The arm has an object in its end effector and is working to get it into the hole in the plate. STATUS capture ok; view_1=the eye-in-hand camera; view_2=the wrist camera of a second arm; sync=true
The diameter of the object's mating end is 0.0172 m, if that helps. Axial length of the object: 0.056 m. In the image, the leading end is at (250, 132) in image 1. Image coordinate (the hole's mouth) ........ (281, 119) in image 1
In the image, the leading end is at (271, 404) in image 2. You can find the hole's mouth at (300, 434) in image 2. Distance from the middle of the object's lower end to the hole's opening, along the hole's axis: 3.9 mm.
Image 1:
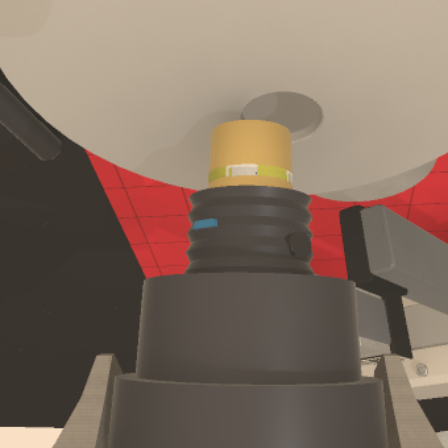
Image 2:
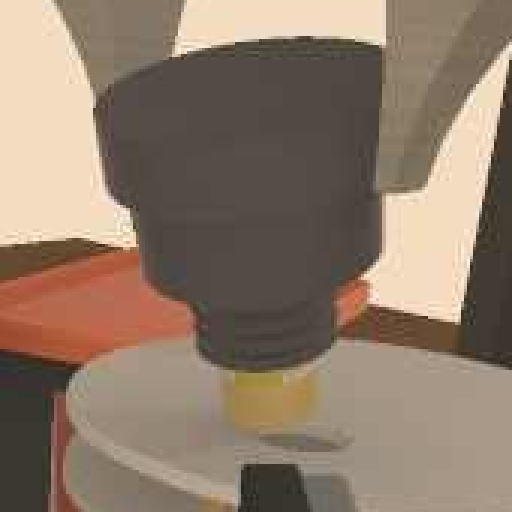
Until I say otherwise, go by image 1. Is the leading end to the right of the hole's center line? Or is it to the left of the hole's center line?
Left
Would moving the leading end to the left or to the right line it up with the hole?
Right
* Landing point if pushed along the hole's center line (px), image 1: (250, 118)
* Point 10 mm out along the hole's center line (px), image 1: (284, 157)
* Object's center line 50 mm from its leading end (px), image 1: (248, 408)
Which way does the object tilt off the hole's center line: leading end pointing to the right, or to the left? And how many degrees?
Right, 1 deg
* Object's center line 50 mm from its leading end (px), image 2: (250, 127)
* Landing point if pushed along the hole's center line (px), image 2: (269, 425)
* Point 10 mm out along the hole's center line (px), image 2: (308, 380)
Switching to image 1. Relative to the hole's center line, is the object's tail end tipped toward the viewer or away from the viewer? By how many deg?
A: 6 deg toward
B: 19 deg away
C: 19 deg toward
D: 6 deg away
B
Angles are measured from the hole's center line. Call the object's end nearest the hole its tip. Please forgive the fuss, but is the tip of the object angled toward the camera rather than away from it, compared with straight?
Yes
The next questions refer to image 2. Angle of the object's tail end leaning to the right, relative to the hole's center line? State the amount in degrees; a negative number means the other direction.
-9
